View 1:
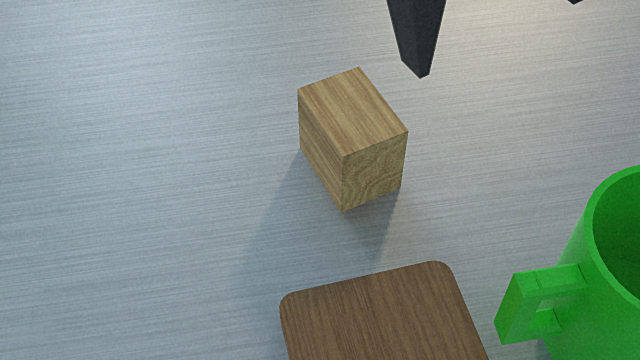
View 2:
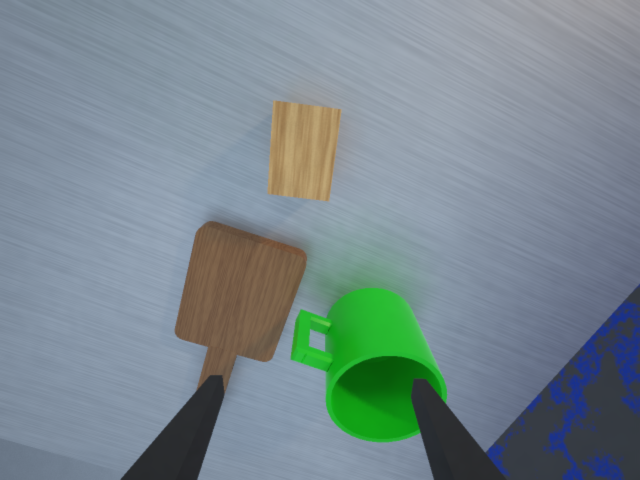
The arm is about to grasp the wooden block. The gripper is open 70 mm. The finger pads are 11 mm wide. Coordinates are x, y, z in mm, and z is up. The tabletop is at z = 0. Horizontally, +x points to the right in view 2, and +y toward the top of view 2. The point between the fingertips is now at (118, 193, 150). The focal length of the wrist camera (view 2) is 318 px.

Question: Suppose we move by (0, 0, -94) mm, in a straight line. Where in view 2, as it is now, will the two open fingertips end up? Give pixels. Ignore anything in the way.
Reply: (265, 269) and (373, 271)

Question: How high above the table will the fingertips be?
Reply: 56 mm

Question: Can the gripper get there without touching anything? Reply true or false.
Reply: true

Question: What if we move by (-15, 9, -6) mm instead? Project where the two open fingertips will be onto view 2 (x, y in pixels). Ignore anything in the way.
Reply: (187, 353) and (371, 356)

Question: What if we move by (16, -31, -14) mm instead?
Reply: (276, 412) and (433, 415)

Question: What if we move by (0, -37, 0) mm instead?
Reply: (233, 452) and (402, 456)

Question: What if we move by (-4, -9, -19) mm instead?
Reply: (228, 365) and (388, 368)

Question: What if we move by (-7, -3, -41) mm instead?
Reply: (233, 324) and (374, 327)

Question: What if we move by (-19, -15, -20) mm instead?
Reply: (197, 375) and (353, 377)

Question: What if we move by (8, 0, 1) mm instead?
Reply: (243, 386) and (433, 389)
